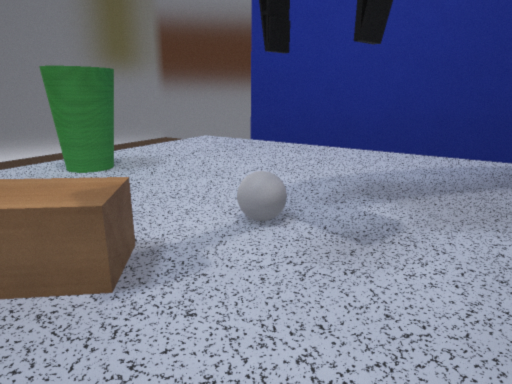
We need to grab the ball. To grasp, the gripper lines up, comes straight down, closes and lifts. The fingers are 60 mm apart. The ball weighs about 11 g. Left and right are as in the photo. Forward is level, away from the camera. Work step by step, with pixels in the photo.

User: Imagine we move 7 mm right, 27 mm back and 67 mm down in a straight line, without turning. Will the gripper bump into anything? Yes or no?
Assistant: Path of the gripper's tip: (316, 48) to (331, 176)
Height above the table: 106 mm to 38 mm
Nothing is in the way.
Answer: No
